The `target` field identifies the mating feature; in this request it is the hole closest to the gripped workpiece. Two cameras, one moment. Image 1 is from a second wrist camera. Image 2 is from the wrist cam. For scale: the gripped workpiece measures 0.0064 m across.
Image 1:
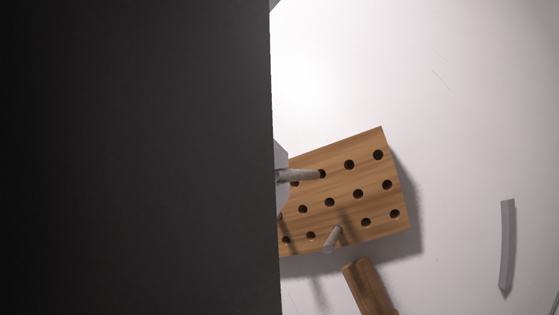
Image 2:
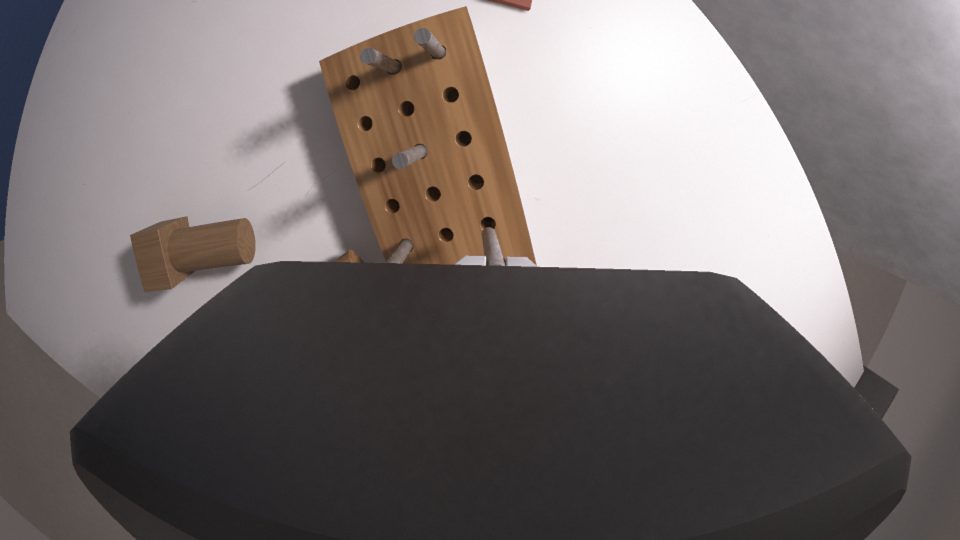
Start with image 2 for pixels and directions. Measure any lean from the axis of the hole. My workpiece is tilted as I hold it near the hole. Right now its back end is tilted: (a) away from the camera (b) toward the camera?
b
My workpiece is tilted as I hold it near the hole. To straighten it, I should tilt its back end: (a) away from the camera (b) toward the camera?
a
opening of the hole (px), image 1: (320, 174)
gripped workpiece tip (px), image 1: (315, 174)
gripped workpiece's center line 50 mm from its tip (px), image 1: (277, 175)
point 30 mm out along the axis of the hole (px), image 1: (309, 178)
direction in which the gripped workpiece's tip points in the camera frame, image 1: [0.48, 0.07, 0.88]
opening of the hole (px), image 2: (487, 224)
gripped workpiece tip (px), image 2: (488, 234)
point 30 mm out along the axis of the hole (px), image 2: (485, 245)
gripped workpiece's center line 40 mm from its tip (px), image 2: (494, 260)
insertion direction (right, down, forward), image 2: [0.03, -0.40, 0.91]
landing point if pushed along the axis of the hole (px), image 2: (489, 224)
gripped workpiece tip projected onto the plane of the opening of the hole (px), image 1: (320, 173)
